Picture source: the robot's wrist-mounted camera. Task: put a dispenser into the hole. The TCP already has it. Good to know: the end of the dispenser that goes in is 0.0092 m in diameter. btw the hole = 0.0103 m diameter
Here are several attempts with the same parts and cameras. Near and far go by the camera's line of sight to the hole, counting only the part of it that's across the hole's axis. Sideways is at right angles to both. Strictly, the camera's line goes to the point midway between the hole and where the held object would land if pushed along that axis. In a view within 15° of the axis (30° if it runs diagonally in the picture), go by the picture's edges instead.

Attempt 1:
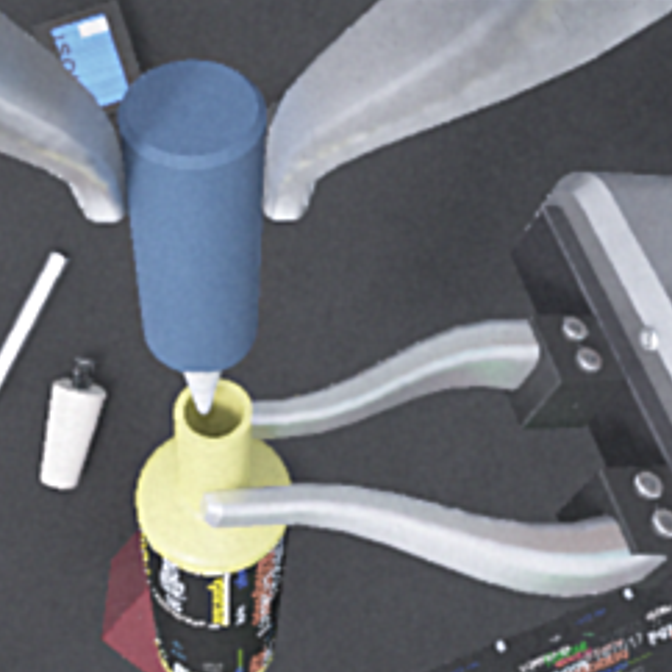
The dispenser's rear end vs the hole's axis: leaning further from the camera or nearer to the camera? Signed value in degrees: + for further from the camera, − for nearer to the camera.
-3.5
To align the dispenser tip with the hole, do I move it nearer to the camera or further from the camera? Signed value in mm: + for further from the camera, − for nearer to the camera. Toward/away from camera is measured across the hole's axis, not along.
+0.4
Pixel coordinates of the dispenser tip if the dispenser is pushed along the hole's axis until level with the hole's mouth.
[204, 413]
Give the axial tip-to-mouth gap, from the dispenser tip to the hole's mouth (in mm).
2.1 mm

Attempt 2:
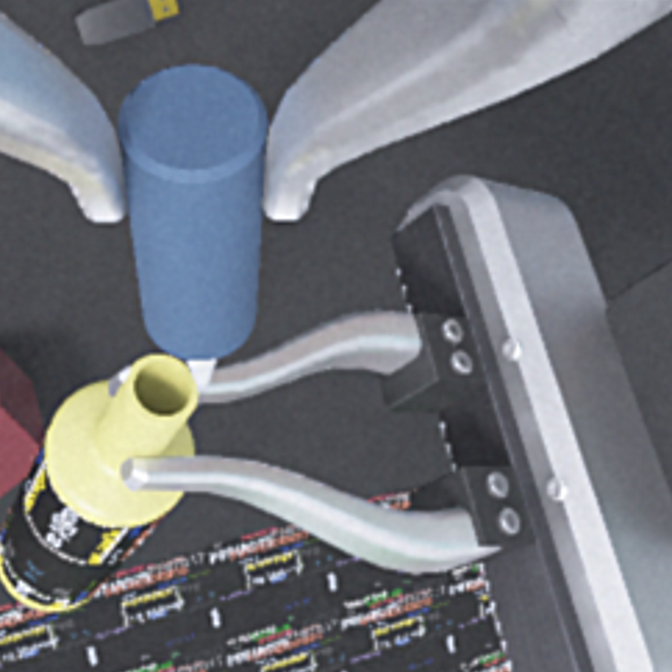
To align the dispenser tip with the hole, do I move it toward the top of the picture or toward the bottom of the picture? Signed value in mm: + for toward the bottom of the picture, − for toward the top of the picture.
-1.1
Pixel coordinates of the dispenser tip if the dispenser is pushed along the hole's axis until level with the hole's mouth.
[190, 399]
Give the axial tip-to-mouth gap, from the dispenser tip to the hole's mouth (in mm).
7.2 mm

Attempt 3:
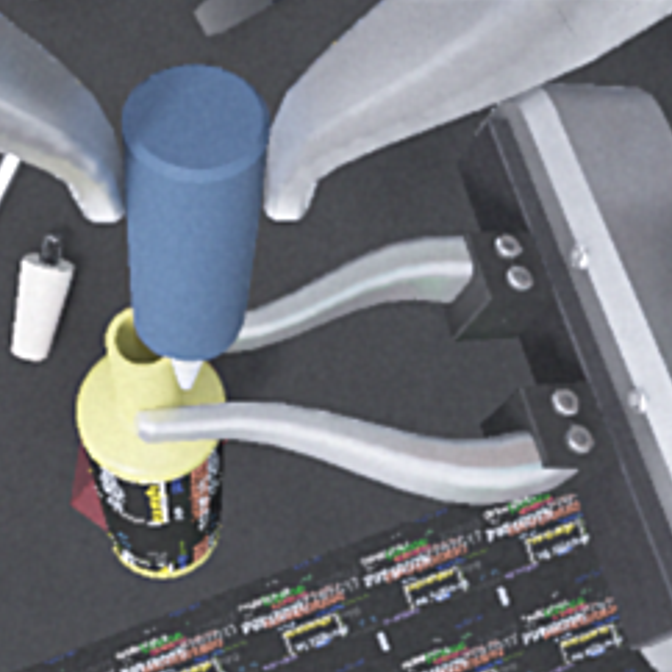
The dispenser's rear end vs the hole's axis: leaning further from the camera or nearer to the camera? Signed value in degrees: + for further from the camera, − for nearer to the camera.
0.0
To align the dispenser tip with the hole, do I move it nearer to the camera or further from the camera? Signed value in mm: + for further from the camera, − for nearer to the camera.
+10.4
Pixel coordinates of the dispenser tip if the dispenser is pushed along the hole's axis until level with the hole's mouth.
[186, 390]
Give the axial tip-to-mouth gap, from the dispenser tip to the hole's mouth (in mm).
2.5 mm

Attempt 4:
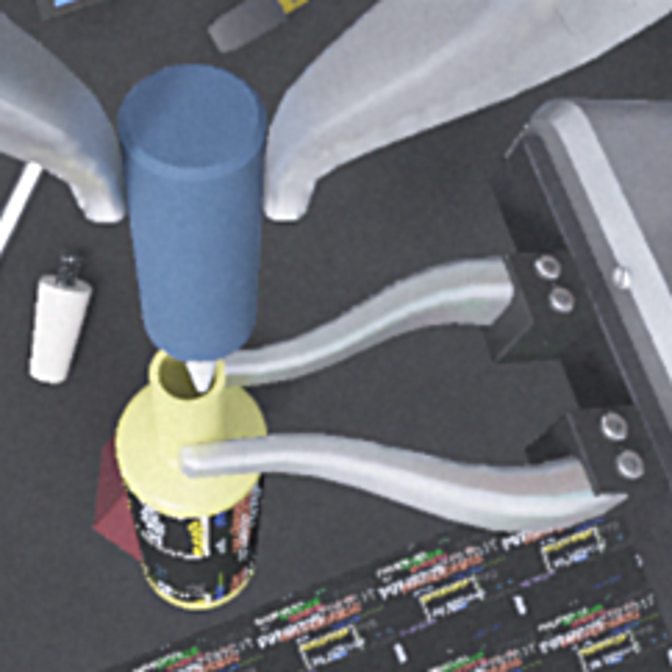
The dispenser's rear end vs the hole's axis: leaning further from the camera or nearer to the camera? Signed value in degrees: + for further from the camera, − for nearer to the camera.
0.0
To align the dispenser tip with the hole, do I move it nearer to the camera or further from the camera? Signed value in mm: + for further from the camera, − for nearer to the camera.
+3.3
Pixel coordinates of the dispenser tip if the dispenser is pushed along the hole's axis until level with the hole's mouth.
[202, 389]
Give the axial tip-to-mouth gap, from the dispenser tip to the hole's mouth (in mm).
1.6 mm

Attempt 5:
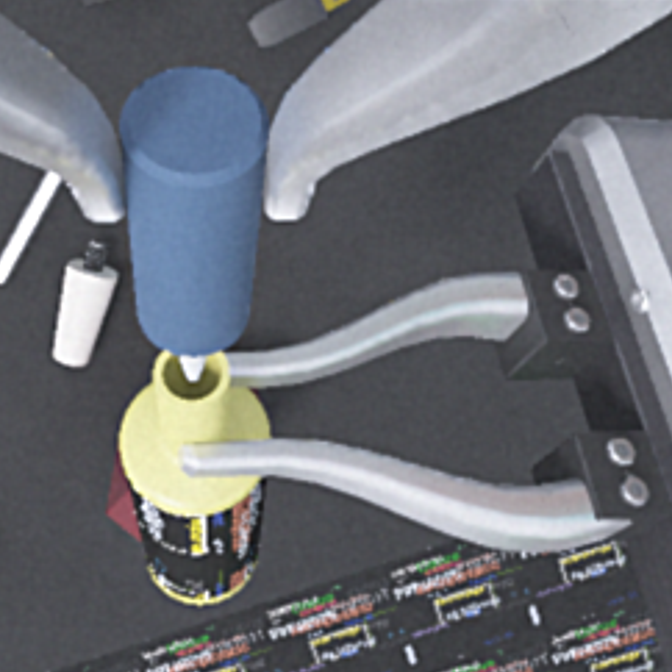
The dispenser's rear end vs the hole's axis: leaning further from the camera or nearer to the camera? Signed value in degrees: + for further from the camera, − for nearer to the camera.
-1.4
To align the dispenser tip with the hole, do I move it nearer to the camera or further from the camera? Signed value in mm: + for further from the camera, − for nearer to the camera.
+1.4
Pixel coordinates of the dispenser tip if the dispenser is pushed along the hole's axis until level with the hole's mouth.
[193, 380]
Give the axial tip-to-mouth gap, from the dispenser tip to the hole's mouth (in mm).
1.9 mm

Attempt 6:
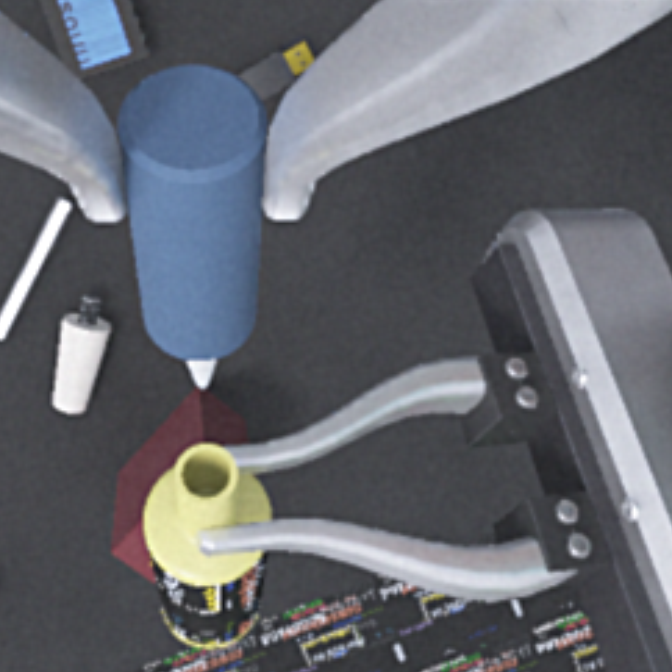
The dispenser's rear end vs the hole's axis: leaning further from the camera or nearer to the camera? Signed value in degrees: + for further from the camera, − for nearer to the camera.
0.0
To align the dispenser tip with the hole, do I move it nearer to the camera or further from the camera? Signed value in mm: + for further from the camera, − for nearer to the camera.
0.0
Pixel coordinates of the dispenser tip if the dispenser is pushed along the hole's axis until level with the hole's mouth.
[206, 473]
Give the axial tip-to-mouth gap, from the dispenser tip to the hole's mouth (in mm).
45.2 mm

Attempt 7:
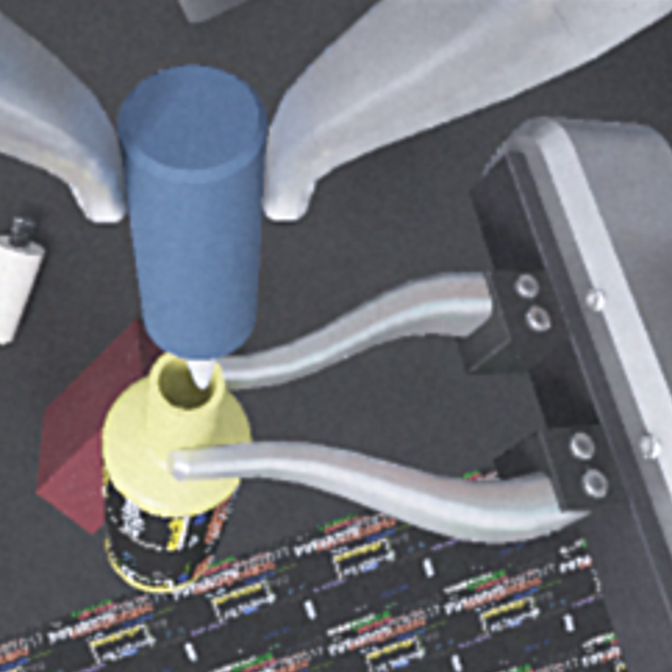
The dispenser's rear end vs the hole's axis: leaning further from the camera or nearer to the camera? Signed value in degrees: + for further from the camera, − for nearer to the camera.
+1.3
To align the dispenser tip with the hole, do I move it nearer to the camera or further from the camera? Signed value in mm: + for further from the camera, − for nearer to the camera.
+1.7
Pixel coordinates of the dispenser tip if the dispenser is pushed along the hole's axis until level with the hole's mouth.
[200, 394]
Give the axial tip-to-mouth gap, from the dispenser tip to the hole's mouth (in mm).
5.4 mm

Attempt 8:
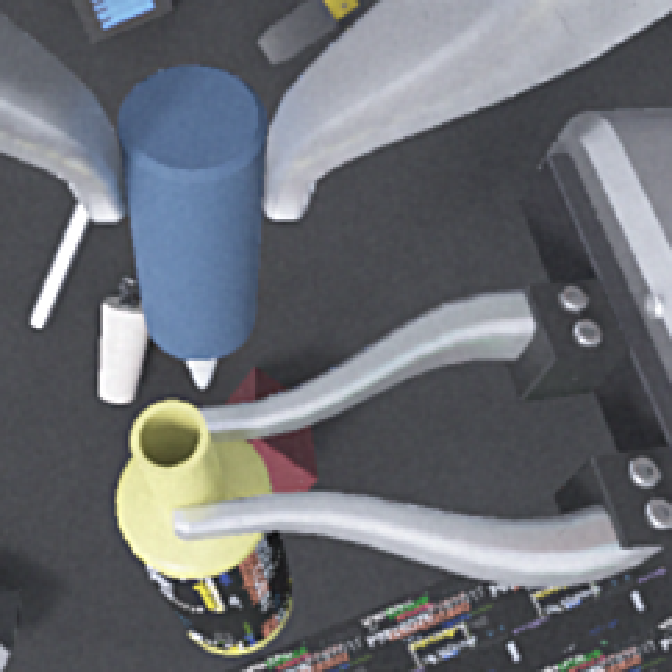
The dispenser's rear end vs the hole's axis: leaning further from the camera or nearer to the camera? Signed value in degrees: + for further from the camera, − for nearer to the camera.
-2.3
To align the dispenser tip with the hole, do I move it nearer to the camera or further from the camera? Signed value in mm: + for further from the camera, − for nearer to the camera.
-7.1
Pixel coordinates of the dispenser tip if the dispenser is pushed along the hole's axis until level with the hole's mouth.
[202, 383]
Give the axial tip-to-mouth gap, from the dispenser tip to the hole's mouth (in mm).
0.3 mm
